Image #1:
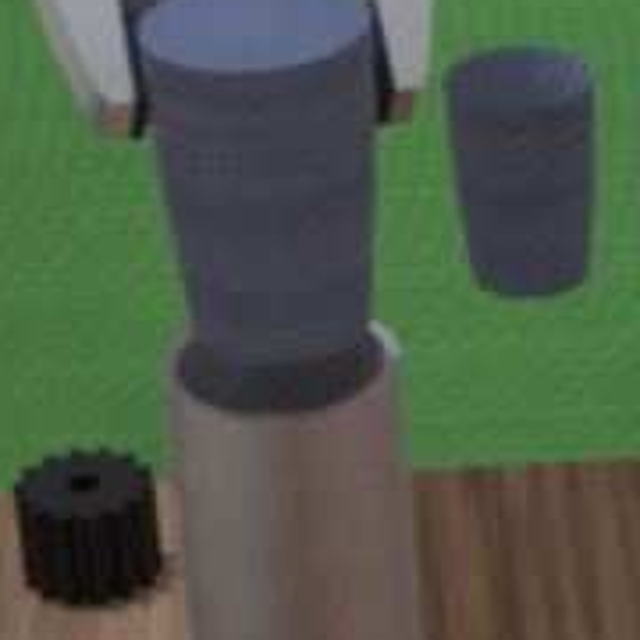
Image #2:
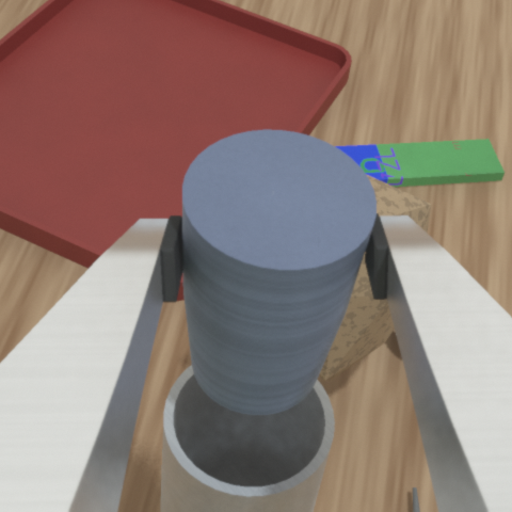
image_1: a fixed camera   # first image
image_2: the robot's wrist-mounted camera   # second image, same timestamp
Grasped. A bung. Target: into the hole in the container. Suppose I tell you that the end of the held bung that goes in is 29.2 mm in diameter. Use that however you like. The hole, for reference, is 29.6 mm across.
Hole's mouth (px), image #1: (279, 361)
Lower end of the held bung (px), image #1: (281, 320)
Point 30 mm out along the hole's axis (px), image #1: (262, 168)
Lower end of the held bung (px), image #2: (255, 359)
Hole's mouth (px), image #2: (249, 417)
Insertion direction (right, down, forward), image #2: [-0.12, 0.68, 0.72]
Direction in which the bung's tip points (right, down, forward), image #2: [-0.12, 0.68, 0.72]
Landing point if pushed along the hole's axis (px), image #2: (251, 388)
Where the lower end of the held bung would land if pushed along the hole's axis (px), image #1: (287, 384)

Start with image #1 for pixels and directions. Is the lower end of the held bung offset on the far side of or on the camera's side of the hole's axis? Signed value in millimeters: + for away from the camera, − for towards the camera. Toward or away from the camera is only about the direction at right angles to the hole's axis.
-6.6

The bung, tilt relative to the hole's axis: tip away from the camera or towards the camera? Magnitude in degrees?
0°

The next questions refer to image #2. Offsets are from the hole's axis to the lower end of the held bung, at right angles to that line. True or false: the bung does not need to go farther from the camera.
True

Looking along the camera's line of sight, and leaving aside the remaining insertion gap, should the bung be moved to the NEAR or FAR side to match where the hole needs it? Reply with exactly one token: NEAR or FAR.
NEAR
